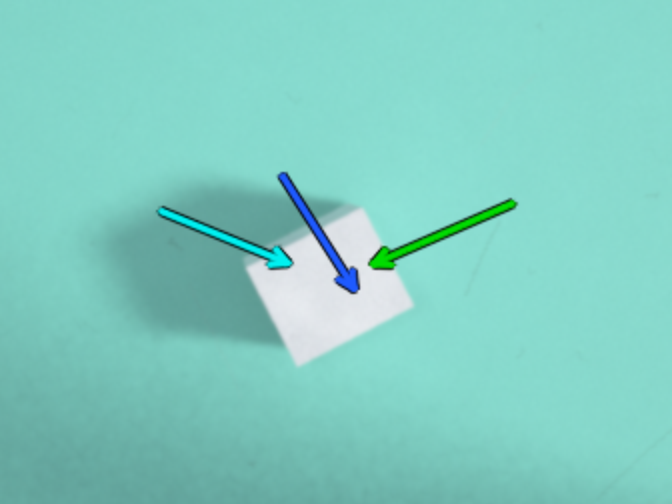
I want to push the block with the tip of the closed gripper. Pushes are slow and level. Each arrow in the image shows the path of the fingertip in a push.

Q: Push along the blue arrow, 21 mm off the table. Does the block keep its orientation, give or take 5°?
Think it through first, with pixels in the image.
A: The push goes from [282, 176] to [354, 288].
In the image, it goes mostly down.
The center of mass is at [324, 280].
The push's line passes right of the center of mass.
Pushing down, right of the center of mass, turns it clockwise.
Answer: No.
